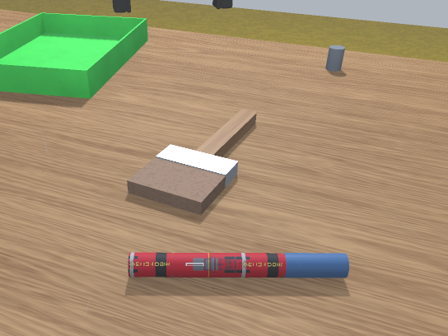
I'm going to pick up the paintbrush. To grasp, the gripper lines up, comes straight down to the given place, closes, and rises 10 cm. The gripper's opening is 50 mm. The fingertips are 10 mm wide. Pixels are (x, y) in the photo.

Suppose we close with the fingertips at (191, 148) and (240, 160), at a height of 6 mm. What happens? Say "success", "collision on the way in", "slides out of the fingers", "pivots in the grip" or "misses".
success
